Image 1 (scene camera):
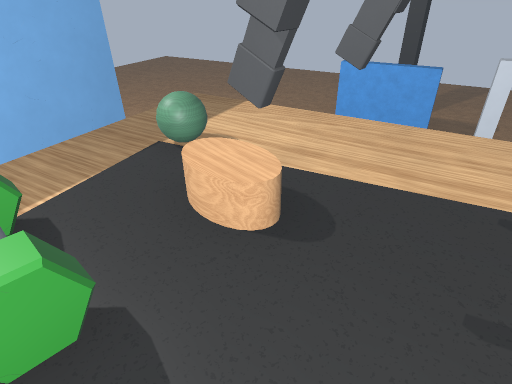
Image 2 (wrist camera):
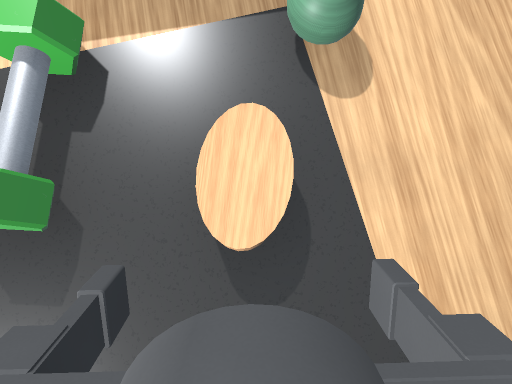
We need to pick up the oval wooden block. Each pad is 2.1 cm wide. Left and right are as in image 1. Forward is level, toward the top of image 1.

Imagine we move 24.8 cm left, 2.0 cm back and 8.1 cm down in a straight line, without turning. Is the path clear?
Yes
